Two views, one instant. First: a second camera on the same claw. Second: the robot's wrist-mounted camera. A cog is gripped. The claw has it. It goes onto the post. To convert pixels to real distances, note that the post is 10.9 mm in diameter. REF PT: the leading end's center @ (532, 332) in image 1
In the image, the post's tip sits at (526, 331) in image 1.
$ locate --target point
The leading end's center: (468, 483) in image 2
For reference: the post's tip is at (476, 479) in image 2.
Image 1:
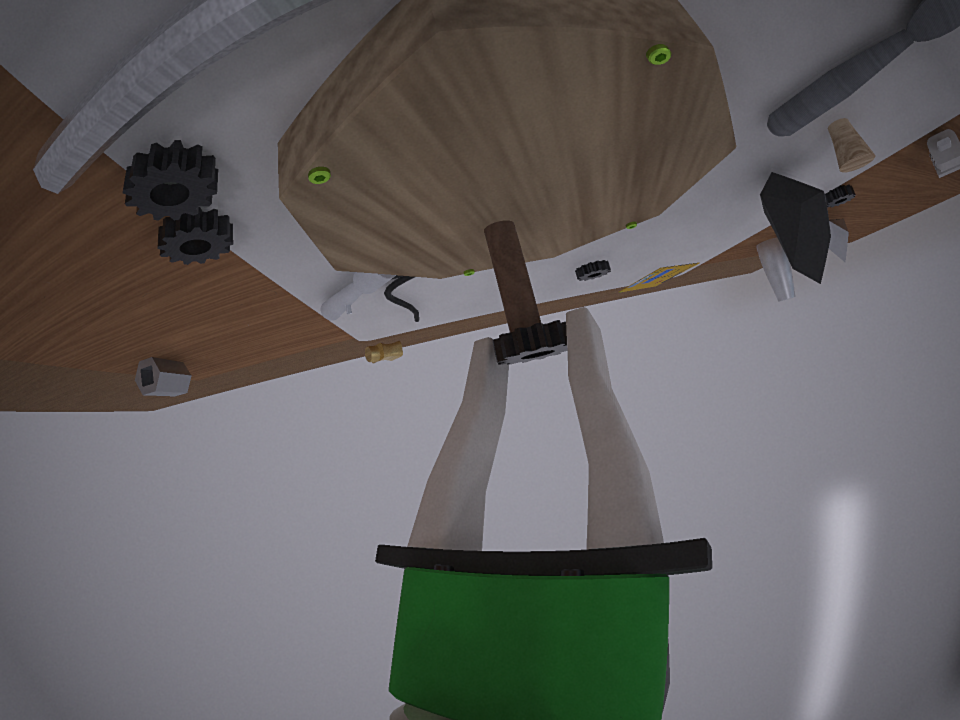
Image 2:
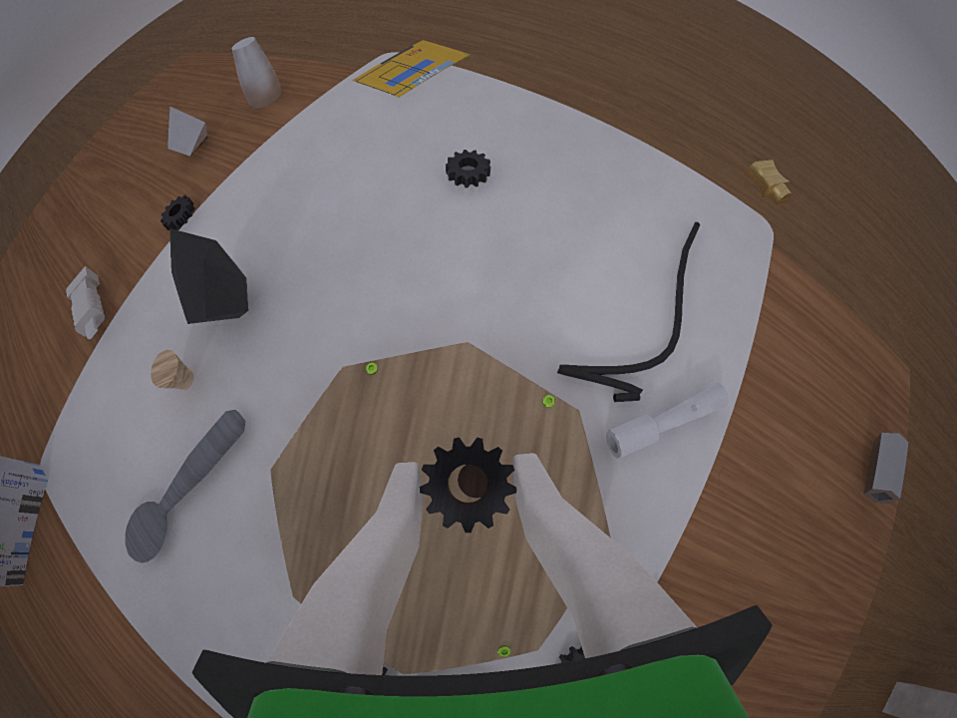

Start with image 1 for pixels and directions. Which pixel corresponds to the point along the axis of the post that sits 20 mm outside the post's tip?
(541, 391)
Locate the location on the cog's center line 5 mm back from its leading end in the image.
(536, 347)
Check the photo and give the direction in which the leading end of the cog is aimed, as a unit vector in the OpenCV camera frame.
[-0.20, -0.97, 0.15]
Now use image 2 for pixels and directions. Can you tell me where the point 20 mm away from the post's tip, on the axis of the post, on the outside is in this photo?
(477, 477)
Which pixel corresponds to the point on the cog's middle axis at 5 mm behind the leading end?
(468, 484)
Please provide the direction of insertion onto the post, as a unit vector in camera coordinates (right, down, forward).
[-0.03, 0.32, 0.95]
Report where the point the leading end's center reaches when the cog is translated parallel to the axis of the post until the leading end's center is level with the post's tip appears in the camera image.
(468, 483)
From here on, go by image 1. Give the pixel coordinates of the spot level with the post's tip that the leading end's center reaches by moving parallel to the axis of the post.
(532, 329)
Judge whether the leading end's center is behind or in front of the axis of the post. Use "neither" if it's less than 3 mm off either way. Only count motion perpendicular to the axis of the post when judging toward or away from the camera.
neither
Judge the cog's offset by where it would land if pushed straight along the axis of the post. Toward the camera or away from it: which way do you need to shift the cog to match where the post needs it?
Away
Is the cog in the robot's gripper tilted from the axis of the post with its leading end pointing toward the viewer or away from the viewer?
away
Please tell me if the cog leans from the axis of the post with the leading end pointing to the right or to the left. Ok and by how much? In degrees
1.1° right
